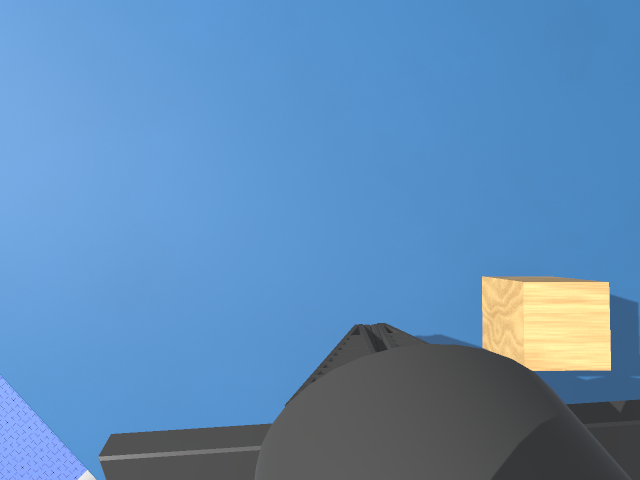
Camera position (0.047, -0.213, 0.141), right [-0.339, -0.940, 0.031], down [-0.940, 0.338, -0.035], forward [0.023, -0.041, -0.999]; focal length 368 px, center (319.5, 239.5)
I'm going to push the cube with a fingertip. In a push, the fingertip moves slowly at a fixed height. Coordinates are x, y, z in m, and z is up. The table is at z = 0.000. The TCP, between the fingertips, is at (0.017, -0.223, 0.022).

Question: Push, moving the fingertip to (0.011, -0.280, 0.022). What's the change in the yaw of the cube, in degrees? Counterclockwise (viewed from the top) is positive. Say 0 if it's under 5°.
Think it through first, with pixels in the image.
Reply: The push goes from (369, 329) to (536, 288).
In the image, it goes mostly right.
The center of mass is at (539, 318). Projected to the push's height, it's at (554, 322).
The push's line passes above the center of mass.
Pushing right, above the center of mass, turns it clockwise.
Answer: -24

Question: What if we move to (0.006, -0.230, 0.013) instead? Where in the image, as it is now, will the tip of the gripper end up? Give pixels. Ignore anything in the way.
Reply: (395, 348)

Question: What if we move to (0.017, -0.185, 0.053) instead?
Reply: (238, 414)

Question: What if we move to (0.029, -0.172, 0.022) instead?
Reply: (205, 350)
